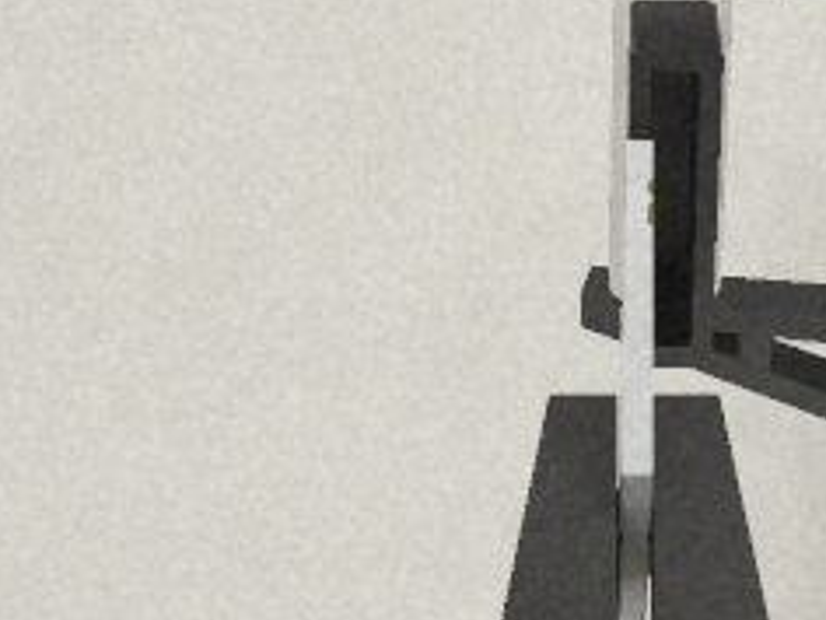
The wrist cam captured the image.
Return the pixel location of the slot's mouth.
x=672, y=215
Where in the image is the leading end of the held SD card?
x=636, y=242
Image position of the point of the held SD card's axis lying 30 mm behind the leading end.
x=633, y=551
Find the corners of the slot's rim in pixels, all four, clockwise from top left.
x=654, y=74, x=699, y=75, x=689, y=348, x=646, y=347
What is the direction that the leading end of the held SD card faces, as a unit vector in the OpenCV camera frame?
[0.01, -0.68, 0.74]
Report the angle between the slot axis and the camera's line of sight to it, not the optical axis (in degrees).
24.9°
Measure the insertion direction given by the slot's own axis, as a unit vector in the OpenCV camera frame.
[0.00, -0.36, 0.93]
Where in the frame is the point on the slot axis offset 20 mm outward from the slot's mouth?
x=677, y=326
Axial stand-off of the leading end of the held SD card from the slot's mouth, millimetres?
4.5 mm
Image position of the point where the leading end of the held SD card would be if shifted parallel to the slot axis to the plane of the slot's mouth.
x=636, y=219
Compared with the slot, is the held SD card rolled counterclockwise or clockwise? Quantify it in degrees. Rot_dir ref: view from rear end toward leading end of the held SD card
Clockwise, 0.1°
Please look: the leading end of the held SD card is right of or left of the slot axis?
Left
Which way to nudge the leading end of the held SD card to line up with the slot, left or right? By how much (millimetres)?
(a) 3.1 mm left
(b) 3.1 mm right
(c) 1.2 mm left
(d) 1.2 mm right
b
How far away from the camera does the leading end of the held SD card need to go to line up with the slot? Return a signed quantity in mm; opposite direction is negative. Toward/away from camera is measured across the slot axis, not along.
-0.3
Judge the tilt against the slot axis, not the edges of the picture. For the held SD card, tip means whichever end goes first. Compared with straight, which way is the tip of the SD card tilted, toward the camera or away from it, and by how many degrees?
Toward the camera, 21.6°
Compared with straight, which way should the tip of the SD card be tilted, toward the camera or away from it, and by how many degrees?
Away from the camera, 21.6°
